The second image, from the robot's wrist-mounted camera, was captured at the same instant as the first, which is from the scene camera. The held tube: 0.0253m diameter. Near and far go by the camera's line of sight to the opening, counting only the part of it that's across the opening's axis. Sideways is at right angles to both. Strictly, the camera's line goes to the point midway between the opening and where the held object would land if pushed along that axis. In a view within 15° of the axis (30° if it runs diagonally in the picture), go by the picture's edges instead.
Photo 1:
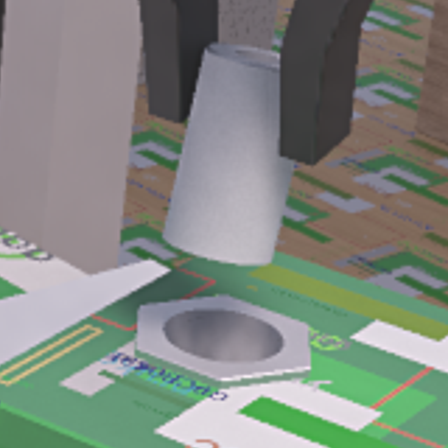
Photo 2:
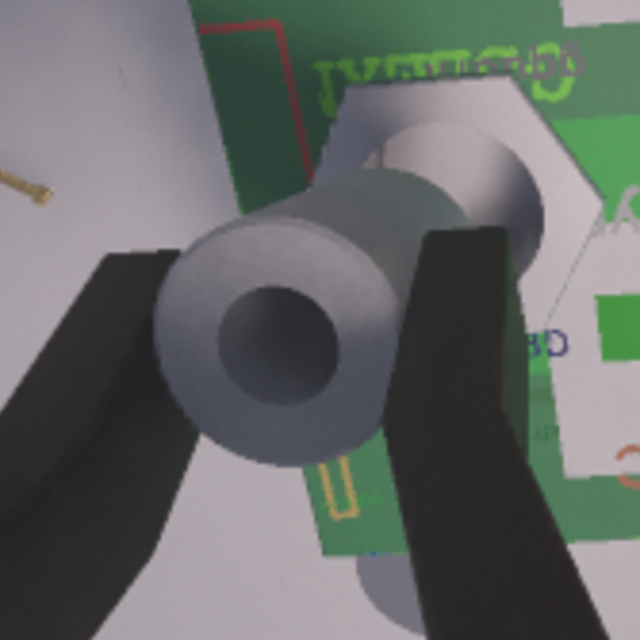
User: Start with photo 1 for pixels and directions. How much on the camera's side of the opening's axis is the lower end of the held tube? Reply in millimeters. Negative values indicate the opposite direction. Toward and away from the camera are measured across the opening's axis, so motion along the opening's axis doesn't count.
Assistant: -3.4
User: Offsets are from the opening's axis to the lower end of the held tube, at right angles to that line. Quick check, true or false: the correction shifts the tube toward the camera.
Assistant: True
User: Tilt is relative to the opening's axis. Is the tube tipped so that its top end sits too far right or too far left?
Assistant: right
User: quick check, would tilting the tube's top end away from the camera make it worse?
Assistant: yes
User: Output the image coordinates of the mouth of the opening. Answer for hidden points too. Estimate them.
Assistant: (223, 335)
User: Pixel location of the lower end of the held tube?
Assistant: (217, 247)
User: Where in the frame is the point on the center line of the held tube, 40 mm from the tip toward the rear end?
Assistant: (256, 79)
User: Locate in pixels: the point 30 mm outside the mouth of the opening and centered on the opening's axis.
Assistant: (238, 216)
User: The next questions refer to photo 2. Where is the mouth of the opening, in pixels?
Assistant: (449, 216)
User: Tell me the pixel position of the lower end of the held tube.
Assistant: (386, 265)
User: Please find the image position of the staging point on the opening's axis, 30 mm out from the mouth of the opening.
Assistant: (412, 300)
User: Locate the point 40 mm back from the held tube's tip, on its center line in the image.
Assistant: (294, 334)
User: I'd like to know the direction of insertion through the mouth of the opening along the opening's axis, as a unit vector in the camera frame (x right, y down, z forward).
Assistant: [0.02, -0.46, 0.89]
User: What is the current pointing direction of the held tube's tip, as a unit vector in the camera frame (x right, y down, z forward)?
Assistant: [0.04, -0.26, 0.96]
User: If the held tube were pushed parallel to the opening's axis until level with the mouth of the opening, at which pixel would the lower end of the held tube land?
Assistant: (413, 211)
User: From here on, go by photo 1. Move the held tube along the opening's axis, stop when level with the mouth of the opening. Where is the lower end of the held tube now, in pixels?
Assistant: (207, 326)
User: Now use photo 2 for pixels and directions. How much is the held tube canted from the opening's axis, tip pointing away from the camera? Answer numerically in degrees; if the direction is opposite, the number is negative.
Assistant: +10
